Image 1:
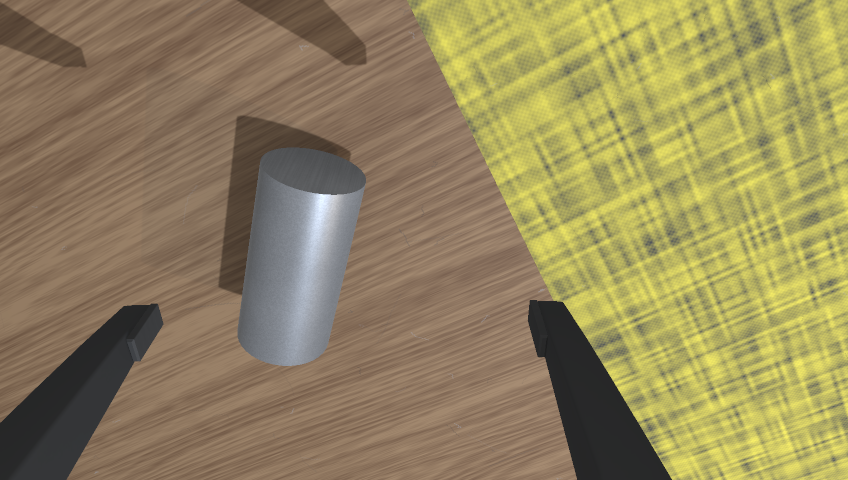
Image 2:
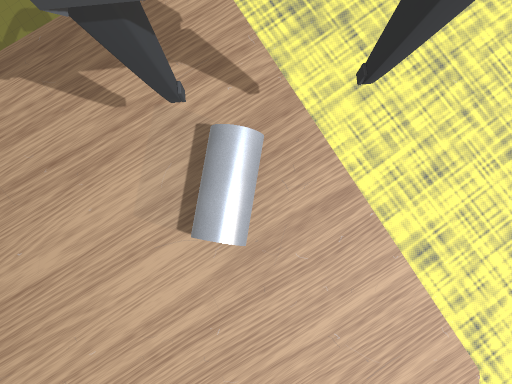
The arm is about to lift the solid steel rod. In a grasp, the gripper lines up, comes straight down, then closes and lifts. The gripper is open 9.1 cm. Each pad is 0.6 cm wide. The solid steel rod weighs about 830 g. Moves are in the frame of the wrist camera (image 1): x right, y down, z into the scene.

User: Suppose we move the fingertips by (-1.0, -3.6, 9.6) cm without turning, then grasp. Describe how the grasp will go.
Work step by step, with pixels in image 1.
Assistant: Open fingertips: (242, 197) and (461, 196)
Their height above the table: 0.9 cm
Way in: clear.
The fingers overlap it by 3.1 cm from their tips.
Width at the pads: 4.4 cm
Once gripped, the pads press on it about 20° from head-on.
Weight: about 830 g
Center of mass: (298, 258), 2.4 cm horizontally from the middle of where it's gripped
That's more twist than the pads can resist.
Answer: It swings in the fingers, since they grip too far from its center of mass.

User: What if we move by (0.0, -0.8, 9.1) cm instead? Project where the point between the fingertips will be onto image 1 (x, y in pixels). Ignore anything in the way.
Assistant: (375, 263)

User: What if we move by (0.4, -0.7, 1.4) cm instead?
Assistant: (368, 278)

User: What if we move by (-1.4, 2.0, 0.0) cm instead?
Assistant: (289, 393)
